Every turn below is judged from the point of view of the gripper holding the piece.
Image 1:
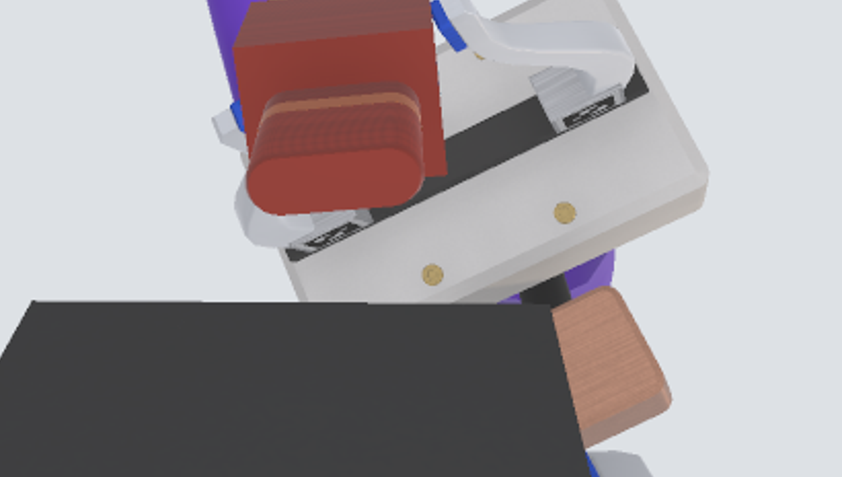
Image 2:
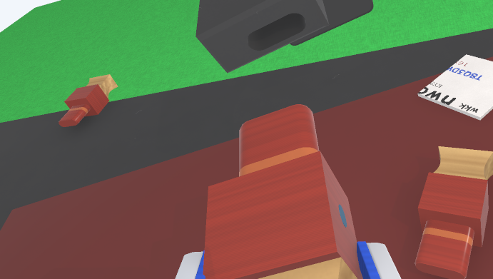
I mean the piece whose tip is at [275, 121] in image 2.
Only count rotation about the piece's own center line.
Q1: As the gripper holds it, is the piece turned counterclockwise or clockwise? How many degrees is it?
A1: Counterclockwise, 21.6 degrees
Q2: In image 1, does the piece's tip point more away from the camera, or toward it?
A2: Toward
